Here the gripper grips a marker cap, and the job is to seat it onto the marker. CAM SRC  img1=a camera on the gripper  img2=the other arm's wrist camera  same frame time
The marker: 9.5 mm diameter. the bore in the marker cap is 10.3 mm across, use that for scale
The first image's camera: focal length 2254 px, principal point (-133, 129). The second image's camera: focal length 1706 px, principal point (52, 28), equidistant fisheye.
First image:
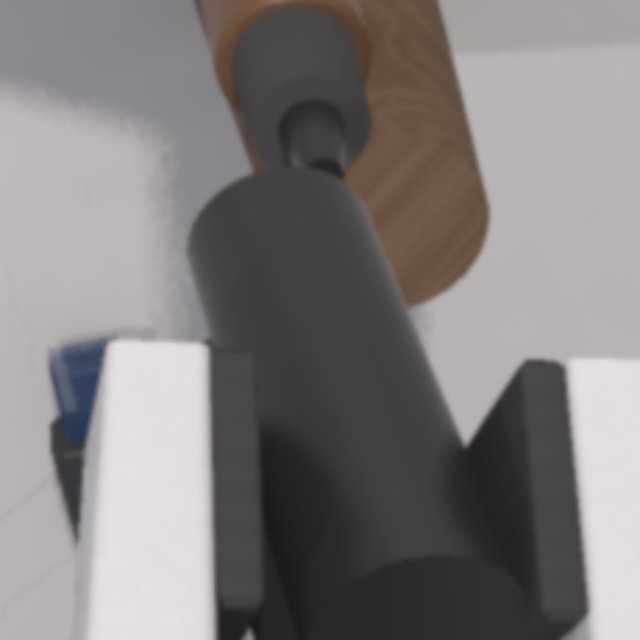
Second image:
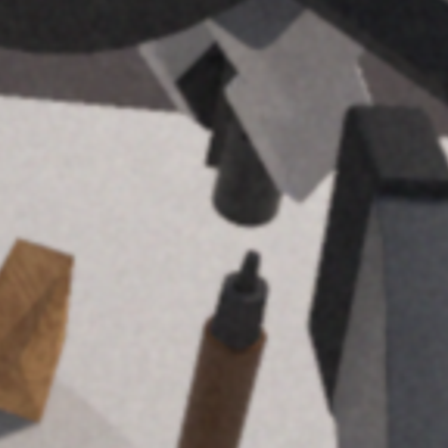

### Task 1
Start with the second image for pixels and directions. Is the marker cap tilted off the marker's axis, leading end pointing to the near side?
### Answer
No
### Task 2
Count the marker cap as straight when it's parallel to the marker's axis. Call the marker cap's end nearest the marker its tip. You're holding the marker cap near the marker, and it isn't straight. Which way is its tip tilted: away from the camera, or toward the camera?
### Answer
away
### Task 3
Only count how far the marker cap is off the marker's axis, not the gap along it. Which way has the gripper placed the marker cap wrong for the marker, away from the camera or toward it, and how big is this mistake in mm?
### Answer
Away from the camera, 2.5 mm.
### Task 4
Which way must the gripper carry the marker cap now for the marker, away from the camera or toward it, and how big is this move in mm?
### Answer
Toward the camera, 2.5 mm.
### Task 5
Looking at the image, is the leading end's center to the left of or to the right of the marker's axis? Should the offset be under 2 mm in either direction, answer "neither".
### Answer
Left
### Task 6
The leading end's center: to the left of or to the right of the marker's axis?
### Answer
Left
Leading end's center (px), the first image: (277, 239)
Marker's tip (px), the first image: (324, 176)
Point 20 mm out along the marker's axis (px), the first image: (366, 334)
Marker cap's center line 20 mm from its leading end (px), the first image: (349, 443)
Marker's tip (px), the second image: (253, 254)
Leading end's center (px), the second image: (245, 203)
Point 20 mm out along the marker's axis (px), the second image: (274, 162)
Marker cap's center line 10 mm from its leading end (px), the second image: (255, 162)
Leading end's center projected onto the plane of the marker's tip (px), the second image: (236, 241)
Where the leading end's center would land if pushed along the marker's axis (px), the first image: (263, 176)
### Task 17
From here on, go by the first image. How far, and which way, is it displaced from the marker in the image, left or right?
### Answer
4.0 mm left
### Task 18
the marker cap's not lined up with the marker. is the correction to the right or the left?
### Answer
to the right
